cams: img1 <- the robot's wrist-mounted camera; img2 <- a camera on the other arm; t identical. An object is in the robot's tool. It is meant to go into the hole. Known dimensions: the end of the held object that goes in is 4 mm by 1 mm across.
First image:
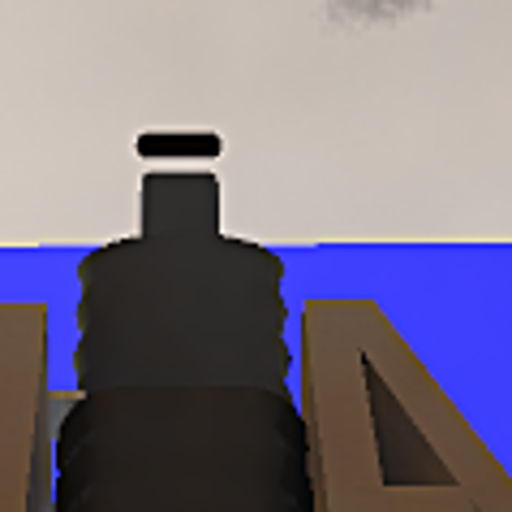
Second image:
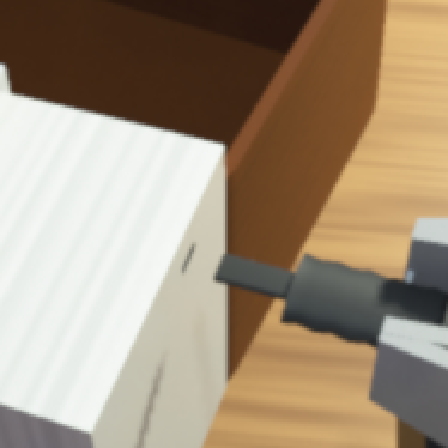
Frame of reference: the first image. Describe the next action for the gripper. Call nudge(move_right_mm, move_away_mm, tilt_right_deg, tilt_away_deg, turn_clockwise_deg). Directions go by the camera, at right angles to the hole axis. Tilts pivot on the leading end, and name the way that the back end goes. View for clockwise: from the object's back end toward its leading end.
nudge(0.0, 0.0, 0, 0, 0)
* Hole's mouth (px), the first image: (179, 145)
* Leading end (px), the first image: (179, 180)
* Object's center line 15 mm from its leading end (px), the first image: (181, 334)
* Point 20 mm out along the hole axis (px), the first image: (181, 348)
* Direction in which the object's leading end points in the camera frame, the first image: [0.00, -0.35, 0.94]
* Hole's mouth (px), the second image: (188, 258)
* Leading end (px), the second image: (218, 267)
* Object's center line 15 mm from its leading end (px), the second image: (341, 300)
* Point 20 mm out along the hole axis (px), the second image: (351, 303)
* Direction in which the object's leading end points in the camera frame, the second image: [-0.93, -0.26, 0.27]
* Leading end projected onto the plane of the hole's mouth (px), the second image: (188, 258)
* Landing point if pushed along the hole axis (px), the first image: (179, 145)
